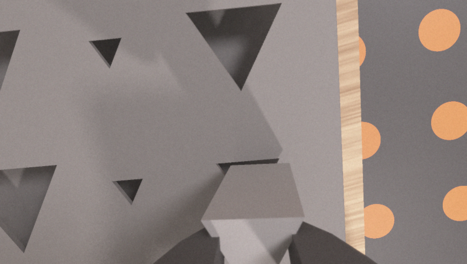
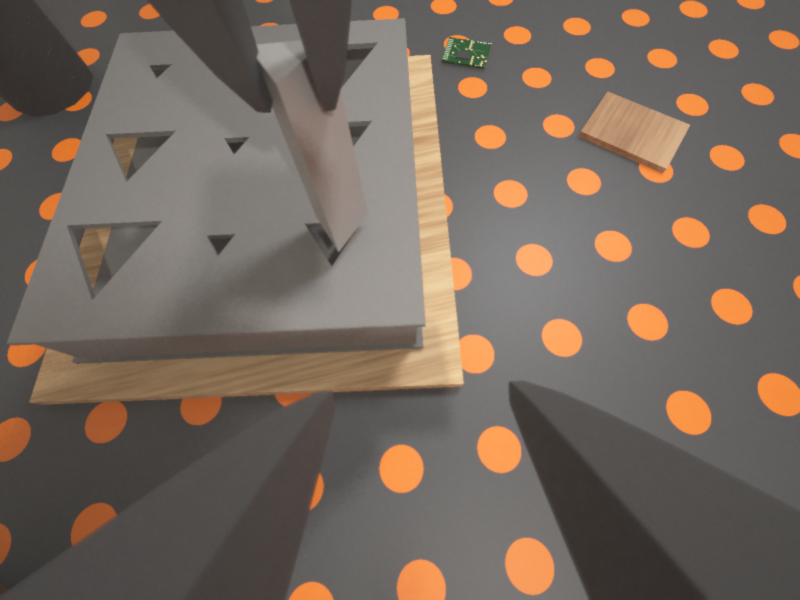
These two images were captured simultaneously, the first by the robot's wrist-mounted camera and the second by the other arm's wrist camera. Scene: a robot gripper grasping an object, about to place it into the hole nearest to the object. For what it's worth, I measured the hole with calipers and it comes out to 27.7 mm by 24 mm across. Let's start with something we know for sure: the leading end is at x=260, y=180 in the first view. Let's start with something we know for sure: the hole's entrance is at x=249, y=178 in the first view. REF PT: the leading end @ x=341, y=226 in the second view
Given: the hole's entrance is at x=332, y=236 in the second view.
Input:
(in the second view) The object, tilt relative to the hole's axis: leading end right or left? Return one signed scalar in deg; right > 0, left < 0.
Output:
1

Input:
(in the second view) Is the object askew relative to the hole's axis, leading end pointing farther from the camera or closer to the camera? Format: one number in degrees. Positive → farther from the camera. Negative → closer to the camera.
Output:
-8

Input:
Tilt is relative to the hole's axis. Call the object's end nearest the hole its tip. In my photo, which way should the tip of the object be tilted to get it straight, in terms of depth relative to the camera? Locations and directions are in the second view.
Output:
Away from the camera

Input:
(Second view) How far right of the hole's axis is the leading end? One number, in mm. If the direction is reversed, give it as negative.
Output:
5

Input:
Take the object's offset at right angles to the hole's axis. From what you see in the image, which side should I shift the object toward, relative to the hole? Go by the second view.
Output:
The left
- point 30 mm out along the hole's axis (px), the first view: x=250, y=205
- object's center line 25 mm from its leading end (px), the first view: x=259, y=195
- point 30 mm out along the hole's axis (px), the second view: x=318, y=196
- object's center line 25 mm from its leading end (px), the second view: x=327, y=185
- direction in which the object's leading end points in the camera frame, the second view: [0.09, 0.49, 0.87]
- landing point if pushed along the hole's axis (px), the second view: x=343, y=234
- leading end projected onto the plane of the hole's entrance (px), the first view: x=260, y=175

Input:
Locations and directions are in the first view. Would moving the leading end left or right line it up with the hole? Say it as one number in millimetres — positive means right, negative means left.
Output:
-5

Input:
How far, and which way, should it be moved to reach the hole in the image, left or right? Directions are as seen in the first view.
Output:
5 mm left
